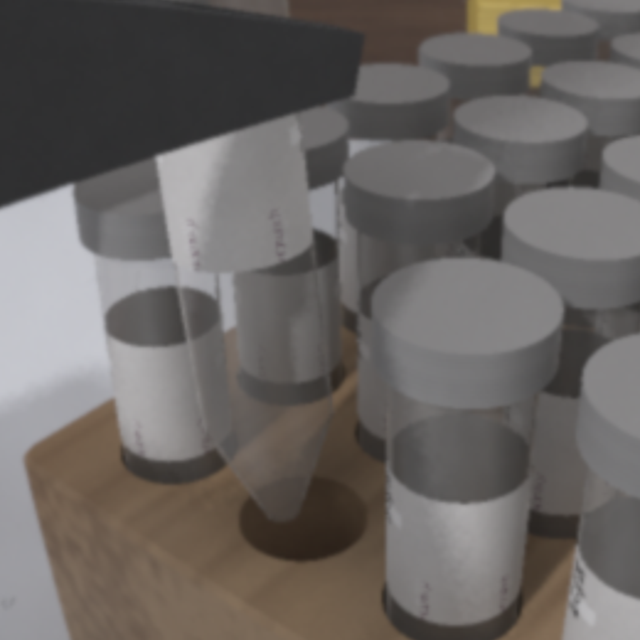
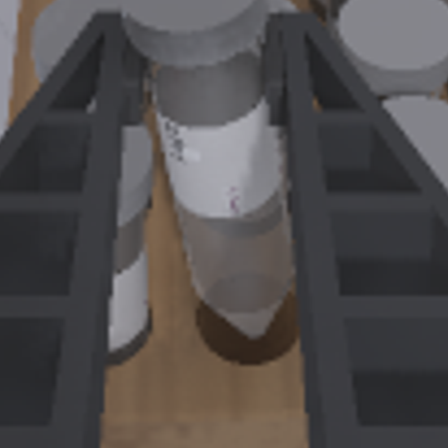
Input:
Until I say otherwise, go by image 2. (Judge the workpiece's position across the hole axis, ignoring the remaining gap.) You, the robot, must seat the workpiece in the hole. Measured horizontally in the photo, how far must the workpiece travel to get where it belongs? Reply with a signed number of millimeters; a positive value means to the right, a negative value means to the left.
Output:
-1 mm

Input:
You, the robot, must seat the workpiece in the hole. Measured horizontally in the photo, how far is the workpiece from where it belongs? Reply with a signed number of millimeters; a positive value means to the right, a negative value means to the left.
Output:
+1 mm

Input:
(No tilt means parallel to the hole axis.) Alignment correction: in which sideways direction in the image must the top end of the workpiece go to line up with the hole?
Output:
Right

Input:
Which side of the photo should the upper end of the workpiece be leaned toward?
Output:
The right.

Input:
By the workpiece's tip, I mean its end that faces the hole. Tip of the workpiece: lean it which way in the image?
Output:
Left

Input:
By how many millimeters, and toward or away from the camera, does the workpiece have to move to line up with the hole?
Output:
4 mm away from the camera.

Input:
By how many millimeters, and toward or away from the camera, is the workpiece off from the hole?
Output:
4 mm toward the camera.

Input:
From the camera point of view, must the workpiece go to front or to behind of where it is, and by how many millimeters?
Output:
To behind, 4 mm
